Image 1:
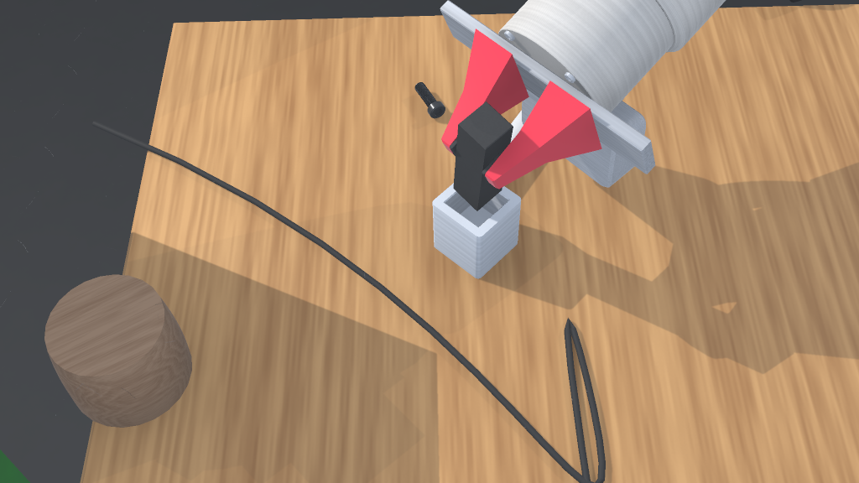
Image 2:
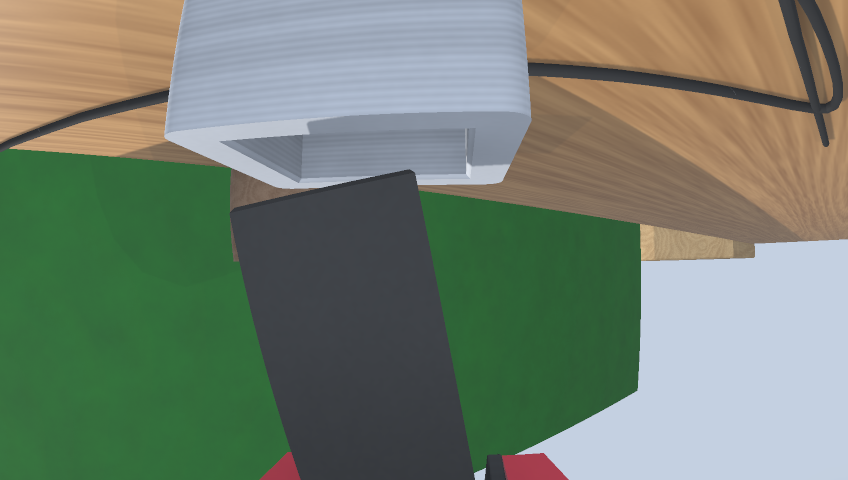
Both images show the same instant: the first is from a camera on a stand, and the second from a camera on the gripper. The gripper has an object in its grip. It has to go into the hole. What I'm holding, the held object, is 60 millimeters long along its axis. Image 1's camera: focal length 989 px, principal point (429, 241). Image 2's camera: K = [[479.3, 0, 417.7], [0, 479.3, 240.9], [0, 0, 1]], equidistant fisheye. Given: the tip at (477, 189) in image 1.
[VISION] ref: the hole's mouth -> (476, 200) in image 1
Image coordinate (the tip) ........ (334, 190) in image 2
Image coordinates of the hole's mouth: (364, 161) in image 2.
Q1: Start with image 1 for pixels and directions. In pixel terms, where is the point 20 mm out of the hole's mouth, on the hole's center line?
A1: (477, 173)

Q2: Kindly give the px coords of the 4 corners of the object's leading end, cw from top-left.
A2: (453, 188), (477, 168), (501, 190), (477, 211)

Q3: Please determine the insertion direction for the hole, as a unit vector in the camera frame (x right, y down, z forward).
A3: [0.02, 0.59, 0.81]

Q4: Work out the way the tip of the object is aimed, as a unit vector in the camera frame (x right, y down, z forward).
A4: [-0.01, 0.39, 0.92]

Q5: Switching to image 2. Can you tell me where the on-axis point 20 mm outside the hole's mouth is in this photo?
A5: (365, 356)

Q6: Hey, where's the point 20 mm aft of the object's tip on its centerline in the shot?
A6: (377, 385)

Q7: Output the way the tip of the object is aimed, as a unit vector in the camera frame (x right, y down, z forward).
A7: [-0.20, -0.98, -0.07]

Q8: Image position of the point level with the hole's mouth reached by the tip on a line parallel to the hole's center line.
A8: (335, 155)

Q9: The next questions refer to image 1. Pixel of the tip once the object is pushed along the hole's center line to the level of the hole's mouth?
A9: (477, 194)

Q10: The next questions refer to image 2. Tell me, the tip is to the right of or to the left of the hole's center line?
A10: left

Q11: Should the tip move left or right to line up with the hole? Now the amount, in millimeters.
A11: 3 mm right

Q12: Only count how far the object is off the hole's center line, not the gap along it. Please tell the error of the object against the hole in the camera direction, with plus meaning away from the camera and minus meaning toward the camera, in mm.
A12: -2 mm

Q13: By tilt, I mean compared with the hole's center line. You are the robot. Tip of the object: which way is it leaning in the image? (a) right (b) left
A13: b

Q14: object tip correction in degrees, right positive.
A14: 12.0

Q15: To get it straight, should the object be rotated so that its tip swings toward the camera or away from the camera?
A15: Away from the camera

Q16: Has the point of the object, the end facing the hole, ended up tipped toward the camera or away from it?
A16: Toward the camera

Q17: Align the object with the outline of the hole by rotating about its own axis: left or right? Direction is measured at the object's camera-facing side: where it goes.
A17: left
